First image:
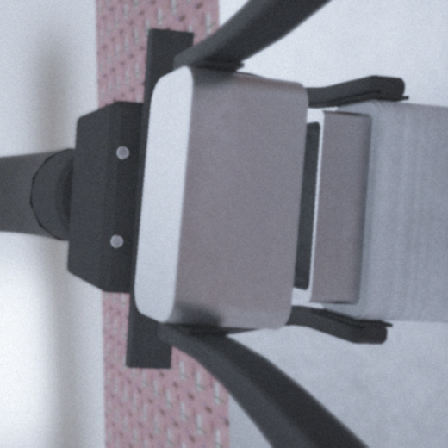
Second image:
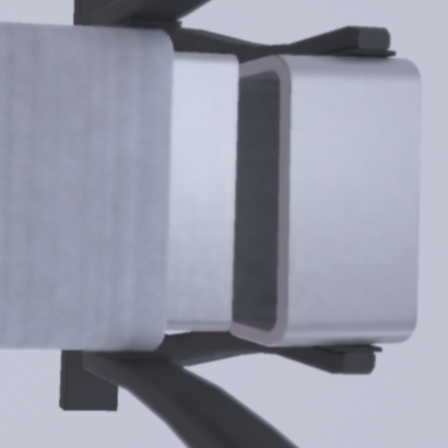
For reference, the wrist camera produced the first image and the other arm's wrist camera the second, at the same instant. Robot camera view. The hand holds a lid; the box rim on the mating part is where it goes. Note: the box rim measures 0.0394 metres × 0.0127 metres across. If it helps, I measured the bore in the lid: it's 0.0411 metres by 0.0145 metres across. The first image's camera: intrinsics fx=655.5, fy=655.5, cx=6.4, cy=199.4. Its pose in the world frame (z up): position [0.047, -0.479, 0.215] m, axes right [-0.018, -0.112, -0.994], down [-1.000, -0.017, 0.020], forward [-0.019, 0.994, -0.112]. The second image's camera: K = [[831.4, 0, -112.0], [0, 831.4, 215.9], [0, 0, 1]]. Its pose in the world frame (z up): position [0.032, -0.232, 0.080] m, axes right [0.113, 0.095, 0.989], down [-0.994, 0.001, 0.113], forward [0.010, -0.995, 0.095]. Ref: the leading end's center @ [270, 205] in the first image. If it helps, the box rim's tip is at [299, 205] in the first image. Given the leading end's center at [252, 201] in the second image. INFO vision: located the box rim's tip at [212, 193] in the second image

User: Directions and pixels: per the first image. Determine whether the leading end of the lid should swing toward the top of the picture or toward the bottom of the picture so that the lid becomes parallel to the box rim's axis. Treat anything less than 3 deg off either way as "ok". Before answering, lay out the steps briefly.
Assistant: Leading end at [270, 205]
20 mm back along its center line: [172, 195]
If it were straight, that would be at [170, 198]
The difference has a component of 3.4 px toward the top of the picture
At about 5.35 px/mm, that's 3.4 / 5.35 = 0.6 mm
Its rear end leans asin(0.6 / 20) = 2° that way, so its leading end points toward the bottom of the picture
Answer: ok

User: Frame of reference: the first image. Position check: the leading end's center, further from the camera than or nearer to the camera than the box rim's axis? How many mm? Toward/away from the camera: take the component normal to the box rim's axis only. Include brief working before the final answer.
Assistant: Leading end at [270, 205], box rim at [299, 205]
Gap along the axis ≈ 12.5 mm
Pushed straight on, it lands at [331, 209]
Its miss has a component of 32.3 px nearer to the camera
Scale that way ≈ 2.92 px/mm
Offset = 32.3 / 2.92 = 11.1 mm
Answer: nearer, 11.1 mm

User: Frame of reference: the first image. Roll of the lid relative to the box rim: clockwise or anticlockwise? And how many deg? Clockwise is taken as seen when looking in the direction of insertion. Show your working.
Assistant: Across its leading end, its midline runs from [260, 325] to [280, 86]
Matched to the box rim, that would run from [259, 324] to [282, 86]
So it's rolled about 2° anticlockwise
Answer: anticlockwise, 2 deg

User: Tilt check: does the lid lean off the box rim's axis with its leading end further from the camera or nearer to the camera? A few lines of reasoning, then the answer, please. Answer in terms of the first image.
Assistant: Leading end at [270, 205]
20 mm back along its center line: [172, 195]
If it were straight, that would be at [170, 198]
The difference has a component of 1.2 px nearer to the camera
At about 1.98 px/mm, that's 1.2 / 1.98 = 0.6 mm
Its rear end leans asin(0.6 / 20) = 2° that way, so its leading end points further from the camera
Answer: further
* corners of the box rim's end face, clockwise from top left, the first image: [289, 115], [324, 108], [310, 304], [276, 294]
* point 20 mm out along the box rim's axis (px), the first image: [208, 199]
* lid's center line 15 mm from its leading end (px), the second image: [336, 201]
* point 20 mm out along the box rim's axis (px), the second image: [339, 198]
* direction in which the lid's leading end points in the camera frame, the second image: [-0.99, 0.00, -0.14]
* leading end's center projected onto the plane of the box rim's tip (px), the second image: [178, 198]
